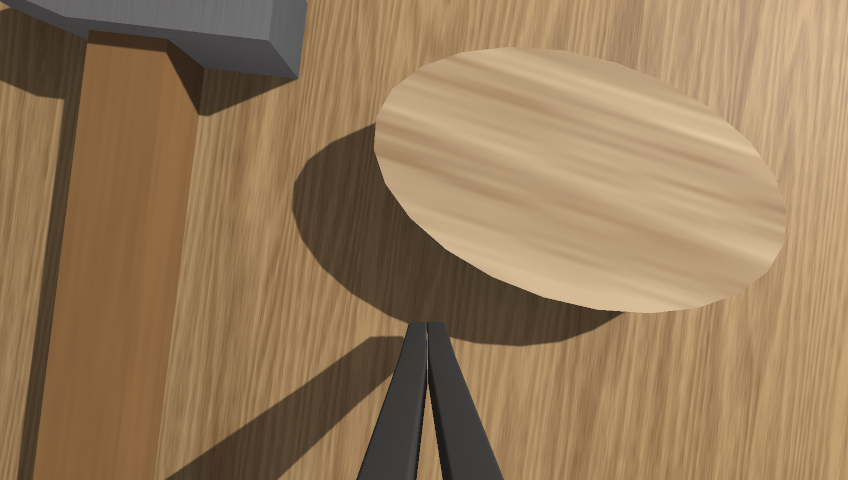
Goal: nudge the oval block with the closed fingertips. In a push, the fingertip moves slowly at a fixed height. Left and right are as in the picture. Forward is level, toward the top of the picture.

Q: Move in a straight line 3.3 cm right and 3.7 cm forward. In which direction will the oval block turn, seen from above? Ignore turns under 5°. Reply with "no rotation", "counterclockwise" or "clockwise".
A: no rotation

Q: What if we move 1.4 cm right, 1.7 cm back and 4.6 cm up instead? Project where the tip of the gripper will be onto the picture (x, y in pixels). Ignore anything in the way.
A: [490, 465]
